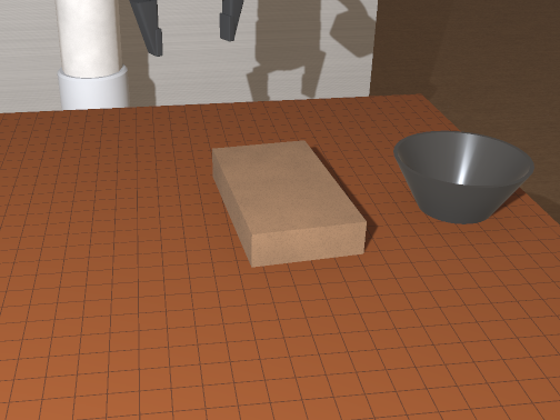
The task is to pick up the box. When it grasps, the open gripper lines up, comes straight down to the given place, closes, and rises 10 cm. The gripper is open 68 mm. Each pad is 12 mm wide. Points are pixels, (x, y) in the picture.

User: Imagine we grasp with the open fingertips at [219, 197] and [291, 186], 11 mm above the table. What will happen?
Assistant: A finger hits the box on the way in.
